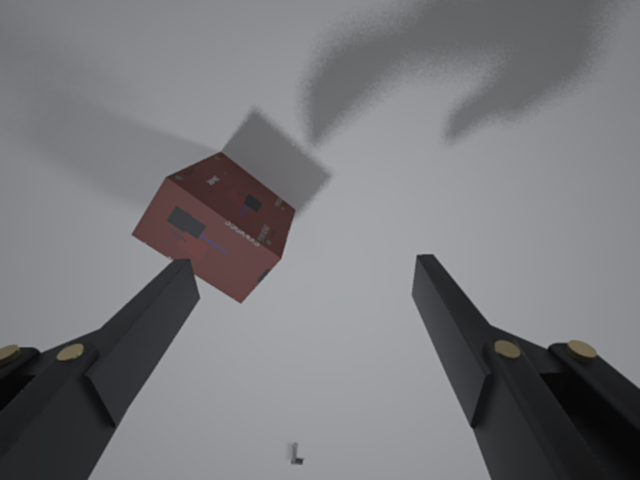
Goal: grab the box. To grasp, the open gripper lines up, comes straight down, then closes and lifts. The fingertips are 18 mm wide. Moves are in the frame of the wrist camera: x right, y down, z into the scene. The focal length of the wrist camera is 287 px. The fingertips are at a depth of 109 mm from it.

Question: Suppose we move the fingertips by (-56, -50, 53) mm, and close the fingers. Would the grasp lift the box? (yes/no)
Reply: no

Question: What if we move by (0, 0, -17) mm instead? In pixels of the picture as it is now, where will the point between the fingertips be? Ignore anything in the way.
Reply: (300, 284)

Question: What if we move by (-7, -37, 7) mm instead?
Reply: (286, 184)
